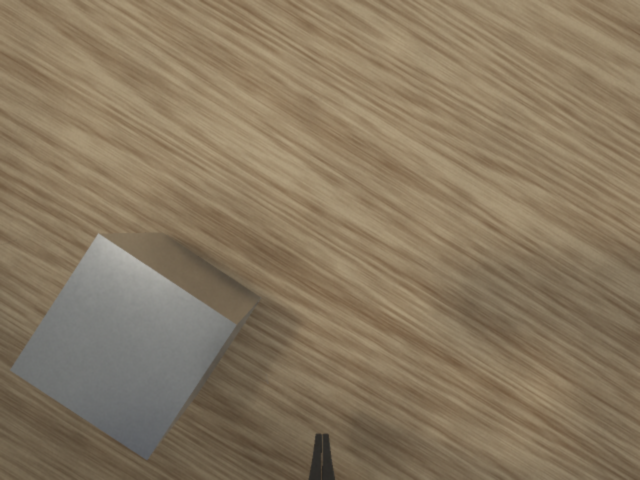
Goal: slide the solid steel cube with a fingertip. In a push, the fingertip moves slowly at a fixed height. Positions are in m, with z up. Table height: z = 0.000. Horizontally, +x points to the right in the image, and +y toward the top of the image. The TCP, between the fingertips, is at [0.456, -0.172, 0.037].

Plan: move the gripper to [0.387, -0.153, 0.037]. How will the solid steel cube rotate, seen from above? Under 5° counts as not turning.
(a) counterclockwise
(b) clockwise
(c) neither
b
